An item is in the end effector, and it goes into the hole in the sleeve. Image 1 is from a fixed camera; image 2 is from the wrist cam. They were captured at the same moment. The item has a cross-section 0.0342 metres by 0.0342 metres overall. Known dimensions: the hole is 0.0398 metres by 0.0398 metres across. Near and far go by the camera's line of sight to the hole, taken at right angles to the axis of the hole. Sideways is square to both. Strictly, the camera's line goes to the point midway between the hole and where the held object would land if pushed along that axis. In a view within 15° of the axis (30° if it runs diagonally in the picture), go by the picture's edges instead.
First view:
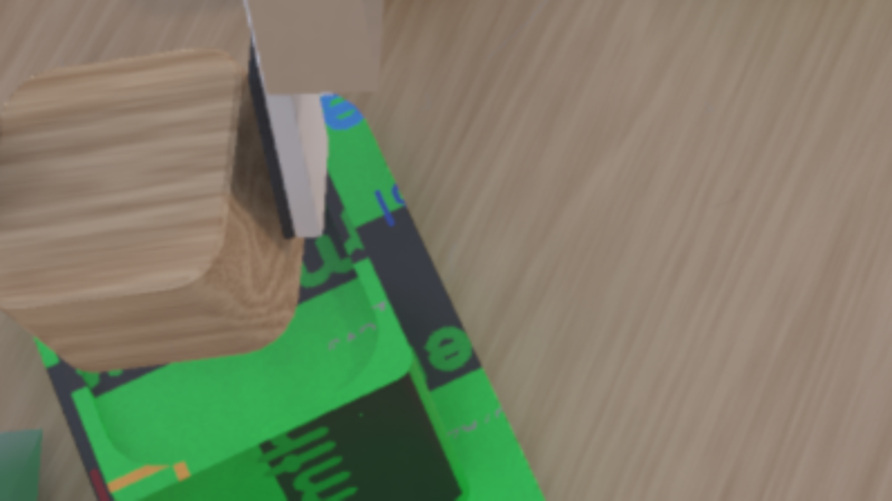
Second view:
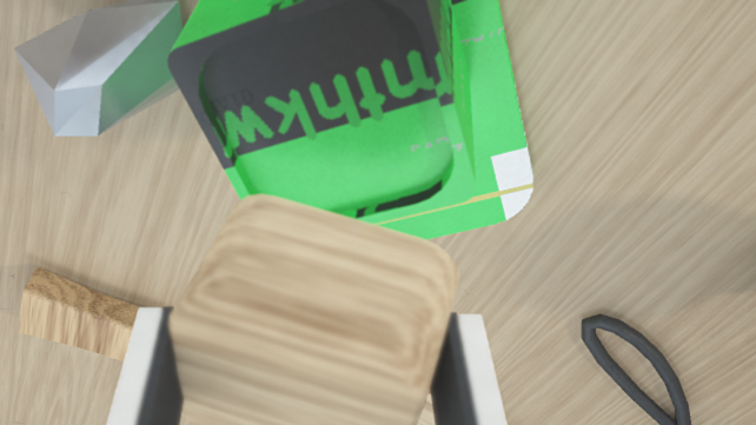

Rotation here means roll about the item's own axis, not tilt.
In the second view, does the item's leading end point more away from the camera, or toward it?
away
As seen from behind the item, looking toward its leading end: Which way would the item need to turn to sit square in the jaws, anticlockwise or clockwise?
anticlockwise
